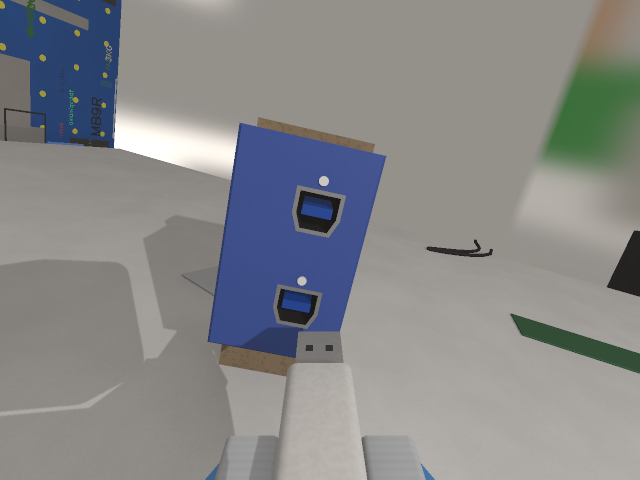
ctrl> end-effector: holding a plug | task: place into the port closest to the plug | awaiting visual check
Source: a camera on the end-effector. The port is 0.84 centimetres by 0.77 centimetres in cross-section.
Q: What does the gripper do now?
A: Twist the plug 12 deg clockwise, as seen from its tail end. Shift the plug 5.4 mm left and 2.6 mm to the near side. Then slide it straight in.

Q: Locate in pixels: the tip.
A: (319,347)

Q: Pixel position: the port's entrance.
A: (296,307)

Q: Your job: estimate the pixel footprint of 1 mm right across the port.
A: 4.5

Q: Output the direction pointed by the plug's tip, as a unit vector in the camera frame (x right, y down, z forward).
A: [0.00, -0.28, 0.96]

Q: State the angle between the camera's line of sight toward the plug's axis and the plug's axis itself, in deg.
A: 33 deg

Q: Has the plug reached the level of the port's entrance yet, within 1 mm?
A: no

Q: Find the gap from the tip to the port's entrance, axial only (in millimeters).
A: 11.1 mm

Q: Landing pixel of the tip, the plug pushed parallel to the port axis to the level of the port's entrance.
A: (319,319)
